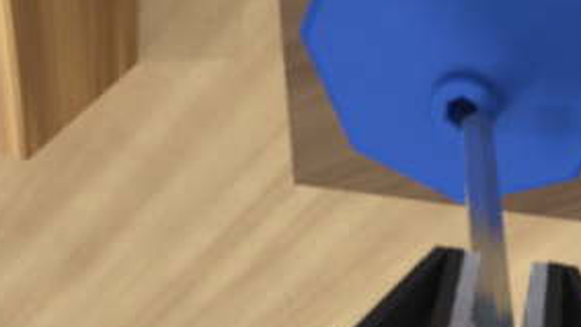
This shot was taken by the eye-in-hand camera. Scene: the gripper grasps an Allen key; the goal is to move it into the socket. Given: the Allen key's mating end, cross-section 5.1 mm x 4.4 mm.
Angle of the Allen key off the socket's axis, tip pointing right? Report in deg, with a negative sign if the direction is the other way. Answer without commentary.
-10
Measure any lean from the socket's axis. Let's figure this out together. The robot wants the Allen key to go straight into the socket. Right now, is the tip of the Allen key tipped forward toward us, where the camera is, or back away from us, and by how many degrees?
Forward toward us, 2 degrees.
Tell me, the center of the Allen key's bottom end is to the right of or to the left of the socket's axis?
Right
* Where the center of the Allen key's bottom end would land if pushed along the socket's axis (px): [477, 123]
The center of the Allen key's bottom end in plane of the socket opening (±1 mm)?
Yes
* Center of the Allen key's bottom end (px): [477, 125]
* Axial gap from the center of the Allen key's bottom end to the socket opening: 0.5 mm
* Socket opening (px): [461, 113]
